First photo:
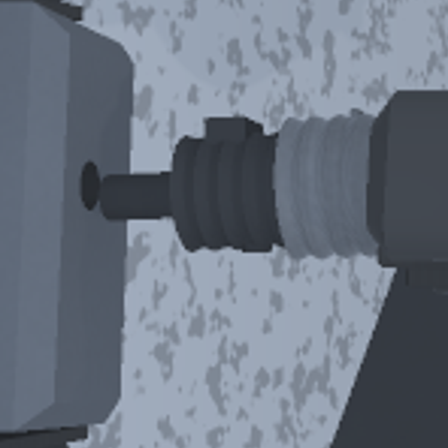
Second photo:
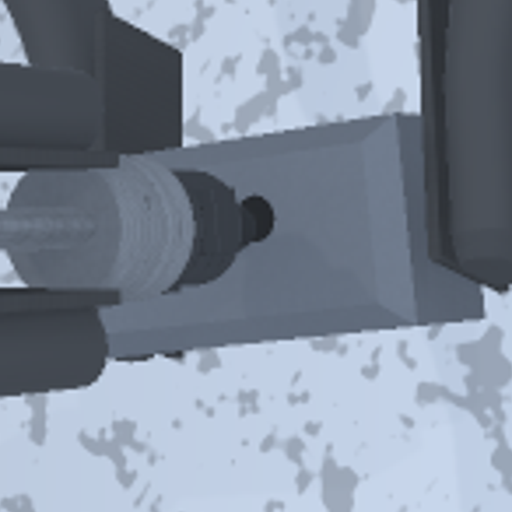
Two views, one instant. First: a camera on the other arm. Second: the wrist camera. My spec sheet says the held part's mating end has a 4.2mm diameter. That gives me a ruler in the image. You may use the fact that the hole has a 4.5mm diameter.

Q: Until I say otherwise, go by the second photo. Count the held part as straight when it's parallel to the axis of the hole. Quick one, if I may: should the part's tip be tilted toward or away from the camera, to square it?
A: Toward

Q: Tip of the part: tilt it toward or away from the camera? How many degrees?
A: Toward, 3°

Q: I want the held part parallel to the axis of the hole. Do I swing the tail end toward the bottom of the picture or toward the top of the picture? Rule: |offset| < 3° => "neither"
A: neither

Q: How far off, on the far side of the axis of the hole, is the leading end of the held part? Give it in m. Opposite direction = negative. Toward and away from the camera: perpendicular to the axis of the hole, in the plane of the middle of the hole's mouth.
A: 0.0010
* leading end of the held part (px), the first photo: (107, 198)
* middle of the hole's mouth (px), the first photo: (90, 185)
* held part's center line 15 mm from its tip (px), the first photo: (267, 190)
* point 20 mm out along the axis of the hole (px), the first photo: (305, 187)
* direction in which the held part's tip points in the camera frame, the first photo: [-0.98, 0.04, 0.20]
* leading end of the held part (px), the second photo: (238, 227)
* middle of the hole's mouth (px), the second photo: (255, 218)
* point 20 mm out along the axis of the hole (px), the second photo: (122, 219)
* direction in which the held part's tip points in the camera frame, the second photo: [0.41, -0.02, 0.91]
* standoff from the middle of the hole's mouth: 0.0014 m
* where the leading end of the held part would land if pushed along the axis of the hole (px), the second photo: (246, 227)
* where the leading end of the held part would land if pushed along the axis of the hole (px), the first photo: (92, 197)

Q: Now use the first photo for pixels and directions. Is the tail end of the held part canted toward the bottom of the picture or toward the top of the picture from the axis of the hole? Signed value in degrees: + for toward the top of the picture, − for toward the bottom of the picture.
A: 3

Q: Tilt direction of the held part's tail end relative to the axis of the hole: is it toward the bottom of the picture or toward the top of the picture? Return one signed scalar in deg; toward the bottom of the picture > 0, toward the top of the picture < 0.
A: -3
